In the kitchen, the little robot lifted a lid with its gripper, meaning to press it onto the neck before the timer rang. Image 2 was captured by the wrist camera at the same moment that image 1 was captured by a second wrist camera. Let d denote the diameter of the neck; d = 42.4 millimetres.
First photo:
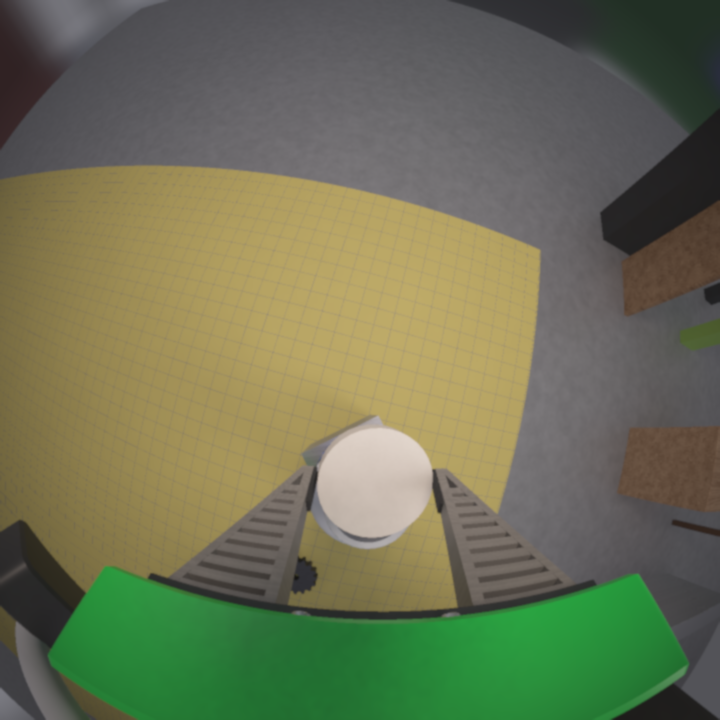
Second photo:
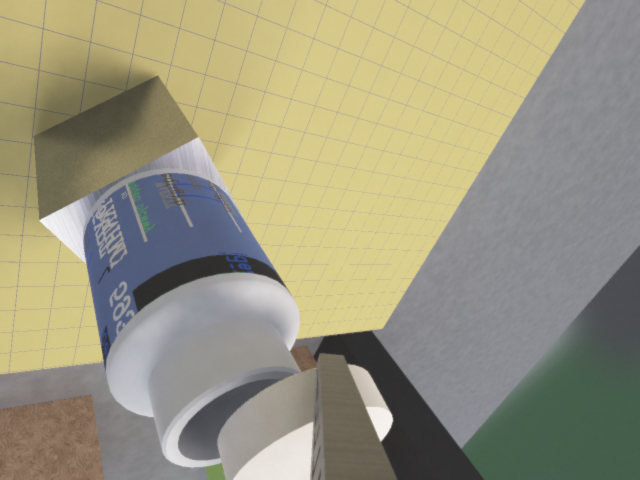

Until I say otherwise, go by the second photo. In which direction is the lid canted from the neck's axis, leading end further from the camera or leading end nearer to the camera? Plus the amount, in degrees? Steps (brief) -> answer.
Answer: Leading end at [298, 414]
10 mm back along its center line: [311, 446]
If it were straight, that would be at [314, 444]
The difference has a component of 0.5 px further from the camera
At about 1.4 px/mm, that's 0.5 / 1.4 = 0.4 mm
Its rear end leans asin(0.4 / 10) = 2° that way, so its leading end points nearer to the camera
Final answer: nearer, 2 deg

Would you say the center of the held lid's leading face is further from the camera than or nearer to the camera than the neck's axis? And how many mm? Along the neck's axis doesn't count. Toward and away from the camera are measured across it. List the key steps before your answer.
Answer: The second photo: leading end at [298, 414], neck at [240, 420]
The first photo: leading end at [371, 476], neck at [369, 508]
Let g be the gap along the axis, d the offset away from the second photo's camera, and s the offset to the right in the second photo
s ≈ 15.3 mm
In the second photo it looks 5.9 mm out along the axis: 0.89 g + 0.45 d - 0.03 s = 5.9
In the first photo it looks 4.9 mm across the axis (right is positive): 1.0 d - 0.05 s = 4.9
Solving: g = 4.3 mm, d = 5.7 mm
Final answer: further, 5.7 mm
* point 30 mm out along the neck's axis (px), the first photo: [375, 531]
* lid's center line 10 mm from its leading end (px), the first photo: [375, 483]
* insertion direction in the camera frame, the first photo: [-0.05, 0.16, 0.99]
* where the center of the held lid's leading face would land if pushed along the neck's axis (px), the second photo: [292, 402]
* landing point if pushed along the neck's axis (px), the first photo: [371, 475]

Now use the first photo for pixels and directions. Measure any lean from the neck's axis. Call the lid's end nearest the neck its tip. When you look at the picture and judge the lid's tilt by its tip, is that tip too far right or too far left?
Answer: The tip is too far left.

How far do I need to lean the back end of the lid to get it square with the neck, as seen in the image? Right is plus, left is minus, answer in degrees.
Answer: -4°
